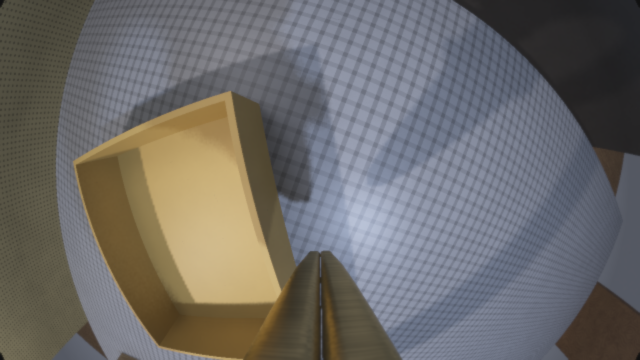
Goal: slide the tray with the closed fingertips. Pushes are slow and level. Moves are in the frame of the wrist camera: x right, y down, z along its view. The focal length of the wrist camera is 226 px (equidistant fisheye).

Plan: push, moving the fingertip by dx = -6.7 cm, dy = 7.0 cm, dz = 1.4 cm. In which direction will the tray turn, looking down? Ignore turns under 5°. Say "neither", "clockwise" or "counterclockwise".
clockwise
